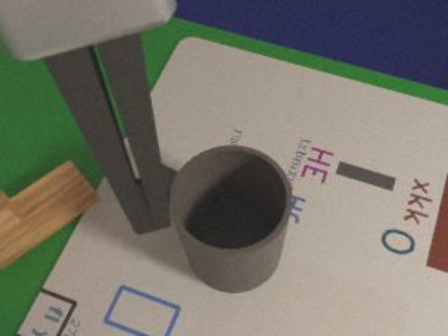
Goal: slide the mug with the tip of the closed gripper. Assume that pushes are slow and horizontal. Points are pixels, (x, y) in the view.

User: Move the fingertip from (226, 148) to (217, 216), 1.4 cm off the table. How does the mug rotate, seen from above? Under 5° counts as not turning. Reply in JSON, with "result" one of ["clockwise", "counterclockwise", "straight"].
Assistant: {"result": "counterclockwise"}
